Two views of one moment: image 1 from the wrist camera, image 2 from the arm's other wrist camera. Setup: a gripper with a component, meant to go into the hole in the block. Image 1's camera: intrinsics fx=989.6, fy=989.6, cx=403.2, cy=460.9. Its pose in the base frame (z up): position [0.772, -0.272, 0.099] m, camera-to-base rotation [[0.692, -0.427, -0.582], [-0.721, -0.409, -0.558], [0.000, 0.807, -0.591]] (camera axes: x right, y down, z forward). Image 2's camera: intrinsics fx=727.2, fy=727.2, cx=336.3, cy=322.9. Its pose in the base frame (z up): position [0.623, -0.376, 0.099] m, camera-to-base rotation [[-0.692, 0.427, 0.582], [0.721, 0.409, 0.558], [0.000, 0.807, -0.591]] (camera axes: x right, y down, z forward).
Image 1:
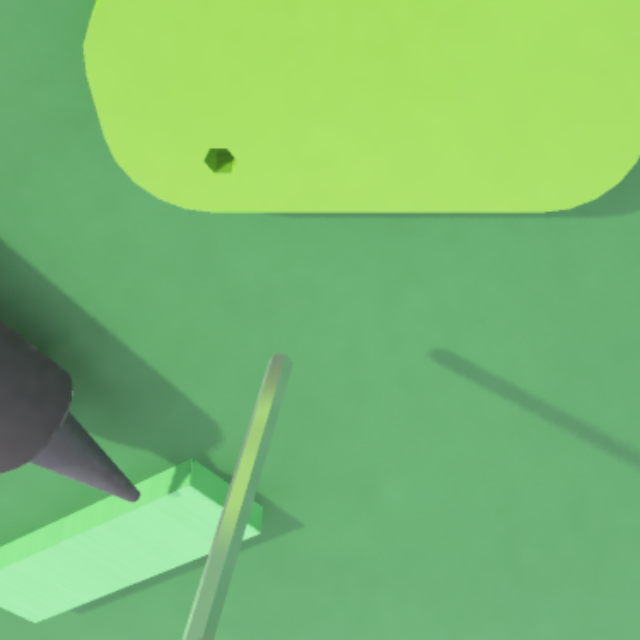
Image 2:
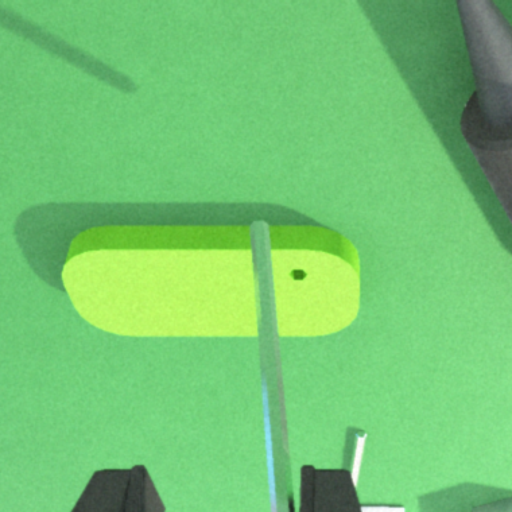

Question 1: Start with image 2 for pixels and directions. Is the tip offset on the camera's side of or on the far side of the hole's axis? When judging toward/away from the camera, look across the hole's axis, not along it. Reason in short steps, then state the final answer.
Image 2: tip at (259, 225), hole at (298, 274)
Image 1: tip at (281, 361), hole at (220, 161)
Let g be the gap along the axis, d the offset away from image 2's camera, and s the offset to the right in image 2
s ≈ -7.5 mm
In image 2 it looks -7.9 mm out along the axis: 0.77 g + 0.64 d + 0.02 s = -7.9
In image 1 it looks 22.0 mm out along the axis: 0.62 g - 0.77 d + 0.14 s = 22.0
Solving: g = 8.9 mm, d = -22.8 mm
Final answer: camera's side

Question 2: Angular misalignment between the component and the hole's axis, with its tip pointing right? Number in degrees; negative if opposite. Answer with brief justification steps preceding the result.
Tip at (259, 225)
30 mm back along its center line: (272, 388)
If it were straight, that would be at (245, 380)
The difference has a component of 27.5 px right
At about 7.09 px/mm, that's 27.5 / 7.09 = 3.9 mm
Its tail end leans asin(3.9 / 30) = 7° that way, so its tip points left
Final answer: -7

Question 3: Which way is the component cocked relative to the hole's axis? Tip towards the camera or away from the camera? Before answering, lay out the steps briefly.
If it were straight, the component would be seen about 46° from end-on
It's seen about 51° from end-on
Its tail end leans 51 - 46 = 5° away from the camera, so its tip points towards the camera
Final answer: towards
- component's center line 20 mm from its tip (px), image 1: (245, 481)
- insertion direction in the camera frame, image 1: [0.00, -0.81, 0.59]
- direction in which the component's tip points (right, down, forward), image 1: [0.12, -0.74, 0.66]
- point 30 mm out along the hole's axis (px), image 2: (292, 407)
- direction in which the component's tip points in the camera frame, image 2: [-0.12, -0.85, 0.51]
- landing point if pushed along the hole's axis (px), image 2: (262, 187)
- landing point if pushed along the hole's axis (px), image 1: (286, 309)

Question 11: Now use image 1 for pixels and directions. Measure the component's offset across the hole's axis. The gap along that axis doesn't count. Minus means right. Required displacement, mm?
10.1 mm
